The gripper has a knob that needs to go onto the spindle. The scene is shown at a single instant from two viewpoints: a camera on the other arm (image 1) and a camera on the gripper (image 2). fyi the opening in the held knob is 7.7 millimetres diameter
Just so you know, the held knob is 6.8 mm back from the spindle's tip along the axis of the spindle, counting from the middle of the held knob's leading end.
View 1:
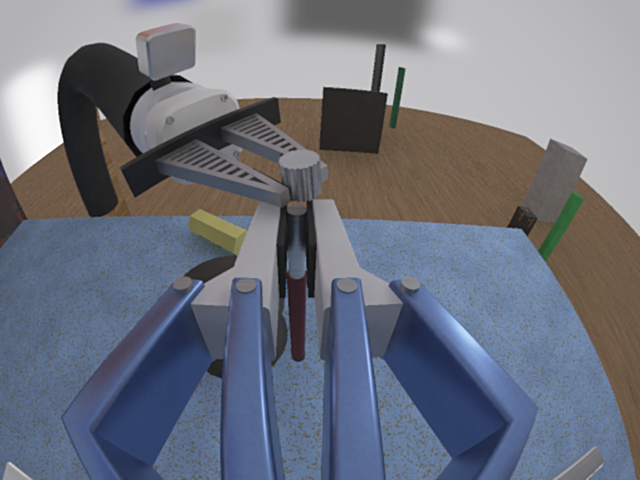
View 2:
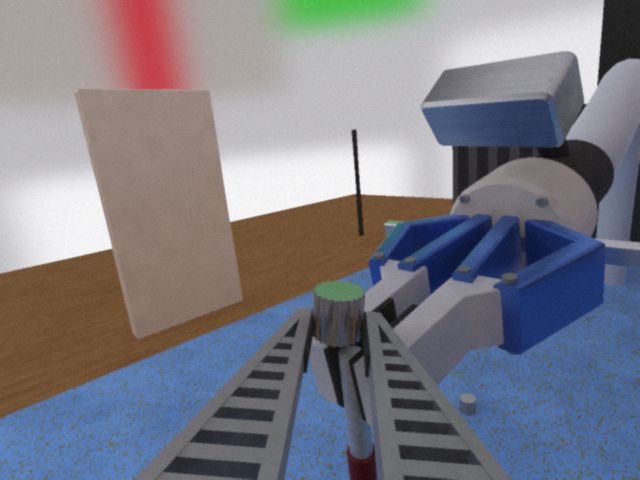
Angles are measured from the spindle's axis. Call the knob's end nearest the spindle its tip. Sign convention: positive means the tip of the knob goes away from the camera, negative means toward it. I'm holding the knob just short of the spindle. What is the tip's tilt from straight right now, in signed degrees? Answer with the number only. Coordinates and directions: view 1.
5.6
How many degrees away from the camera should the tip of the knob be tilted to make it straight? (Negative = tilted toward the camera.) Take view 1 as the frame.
-5.6°
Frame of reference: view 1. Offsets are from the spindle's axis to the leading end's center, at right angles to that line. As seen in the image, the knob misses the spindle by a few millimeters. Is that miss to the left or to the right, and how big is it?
To the right, 1.9 mm
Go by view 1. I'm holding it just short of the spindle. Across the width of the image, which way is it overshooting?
To the right.
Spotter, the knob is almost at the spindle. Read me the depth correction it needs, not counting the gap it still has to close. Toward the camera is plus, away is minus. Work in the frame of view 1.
+2.7 mm
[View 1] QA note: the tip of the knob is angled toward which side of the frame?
Right
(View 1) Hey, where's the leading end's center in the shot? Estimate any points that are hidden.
(302, 190)
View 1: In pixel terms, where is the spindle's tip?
(296, 209)
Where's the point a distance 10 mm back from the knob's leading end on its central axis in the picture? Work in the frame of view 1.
(299, 167)
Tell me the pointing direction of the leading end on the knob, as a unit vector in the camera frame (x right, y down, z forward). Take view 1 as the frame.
[0.03, 0.69, 0.73]
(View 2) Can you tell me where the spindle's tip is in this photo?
(350, 352)
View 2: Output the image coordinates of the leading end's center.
(337, 333)
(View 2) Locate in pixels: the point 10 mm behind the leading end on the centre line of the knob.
(338, 301)
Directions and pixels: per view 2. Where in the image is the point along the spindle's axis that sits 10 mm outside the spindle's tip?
(347, 321)
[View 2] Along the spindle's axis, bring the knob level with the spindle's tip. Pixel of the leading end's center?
(339, 354)
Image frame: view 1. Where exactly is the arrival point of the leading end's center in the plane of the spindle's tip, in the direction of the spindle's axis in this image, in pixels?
(302, 205)
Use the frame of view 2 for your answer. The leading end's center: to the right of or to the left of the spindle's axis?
left
